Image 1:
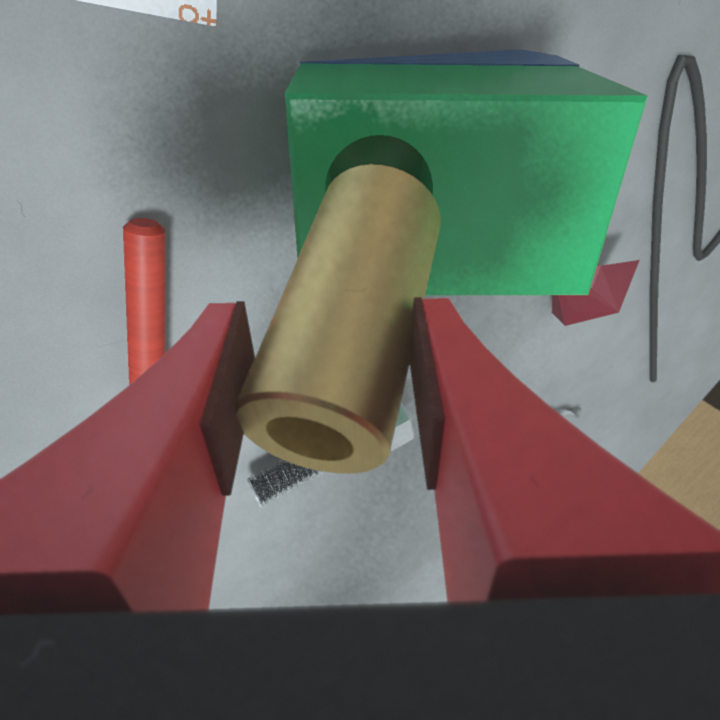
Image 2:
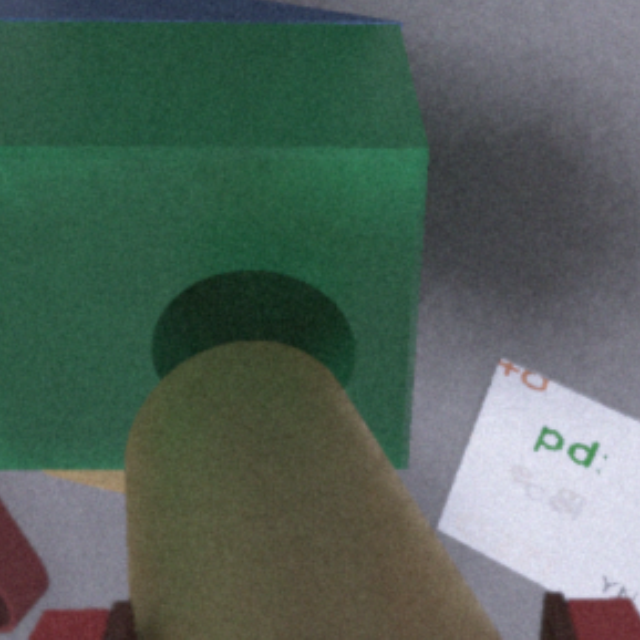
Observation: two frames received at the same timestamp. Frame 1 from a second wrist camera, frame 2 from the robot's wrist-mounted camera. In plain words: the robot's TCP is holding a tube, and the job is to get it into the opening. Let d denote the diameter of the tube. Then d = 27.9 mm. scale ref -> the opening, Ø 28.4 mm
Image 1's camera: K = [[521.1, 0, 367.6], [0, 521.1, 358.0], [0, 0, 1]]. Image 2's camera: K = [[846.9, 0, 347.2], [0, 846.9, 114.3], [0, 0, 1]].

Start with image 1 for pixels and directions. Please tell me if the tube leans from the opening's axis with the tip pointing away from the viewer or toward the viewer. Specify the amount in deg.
17° toward
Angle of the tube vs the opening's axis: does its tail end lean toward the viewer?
no
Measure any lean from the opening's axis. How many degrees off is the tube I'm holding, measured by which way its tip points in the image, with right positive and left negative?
17°
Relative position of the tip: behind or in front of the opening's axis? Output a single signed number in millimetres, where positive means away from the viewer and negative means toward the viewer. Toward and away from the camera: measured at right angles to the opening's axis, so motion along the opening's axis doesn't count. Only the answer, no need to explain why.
-0.1
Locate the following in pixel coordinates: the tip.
(381, 217)
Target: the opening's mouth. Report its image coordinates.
(378, 192)
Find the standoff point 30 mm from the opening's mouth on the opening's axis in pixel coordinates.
(384, 239)
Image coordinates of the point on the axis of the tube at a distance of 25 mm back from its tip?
(356, 295)
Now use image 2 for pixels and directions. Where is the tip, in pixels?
(244, 453)
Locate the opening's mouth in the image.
(254, 354)
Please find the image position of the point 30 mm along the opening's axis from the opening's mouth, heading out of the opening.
(231, 544)
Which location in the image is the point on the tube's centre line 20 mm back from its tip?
(275, 551)
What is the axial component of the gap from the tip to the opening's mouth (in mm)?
17.5
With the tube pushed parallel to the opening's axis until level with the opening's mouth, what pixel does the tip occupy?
(255, 355)
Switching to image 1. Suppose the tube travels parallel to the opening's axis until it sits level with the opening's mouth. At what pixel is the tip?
(378, 191)
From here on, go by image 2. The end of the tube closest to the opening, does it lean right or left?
It leans left.
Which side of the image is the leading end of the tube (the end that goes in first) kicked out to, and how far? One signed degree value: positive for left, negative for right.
12°
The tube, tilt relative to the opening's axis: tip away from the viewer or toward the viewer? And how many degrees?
20° away
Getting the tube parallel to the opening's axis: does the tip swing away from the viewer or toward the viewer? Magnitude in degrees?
20° toward
